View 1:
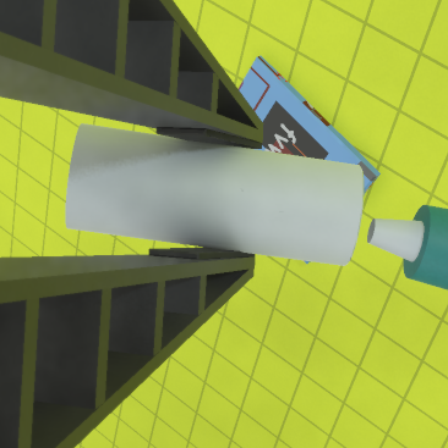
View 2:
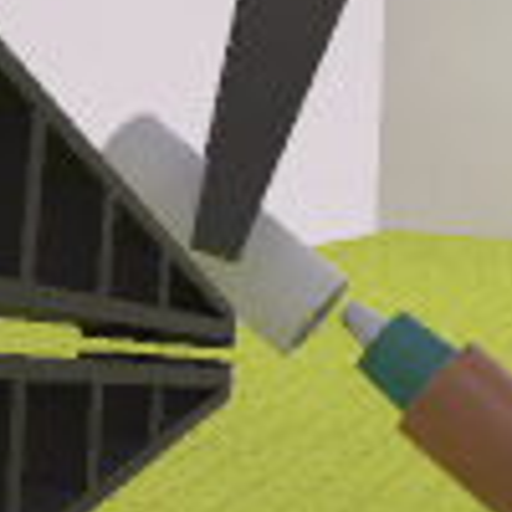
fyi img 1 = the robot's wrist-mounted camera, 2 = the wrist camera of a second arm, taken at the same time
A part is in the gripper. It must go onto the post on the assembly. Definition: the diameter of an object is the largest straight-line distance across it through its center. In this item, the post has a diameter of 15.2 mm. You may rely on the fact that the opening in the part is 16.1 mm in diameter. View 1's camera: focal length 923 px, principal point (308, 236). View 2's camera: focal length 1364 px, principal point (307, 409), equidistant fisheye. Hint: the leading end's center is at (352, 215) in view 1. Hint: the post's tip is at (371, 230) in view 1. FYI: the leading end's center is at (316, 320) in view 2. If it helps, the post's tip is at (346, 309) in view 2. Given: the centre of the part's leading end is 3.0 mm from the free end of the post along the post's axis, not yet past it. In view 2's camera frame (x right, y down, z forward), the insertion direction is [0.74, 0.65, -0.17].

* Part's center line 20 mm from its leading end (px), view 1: (244, 200)
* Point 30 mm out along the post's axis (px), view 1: (207, 191)
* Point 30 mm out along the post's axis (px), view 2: (227, 208)
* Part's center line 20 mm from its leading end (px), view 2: (235, 250)
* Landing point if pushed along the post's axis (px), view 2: (328, 330)
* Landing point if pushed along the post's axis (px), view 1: (367, 219)
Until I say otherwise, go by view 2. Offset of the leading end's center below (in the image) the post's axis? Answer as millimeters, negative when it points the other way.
5
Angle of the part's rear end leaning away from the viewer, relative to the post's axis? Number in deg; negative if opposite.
-5
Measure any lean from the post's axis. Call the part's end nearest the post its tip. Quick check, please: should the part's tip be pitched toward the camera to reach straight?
Yes
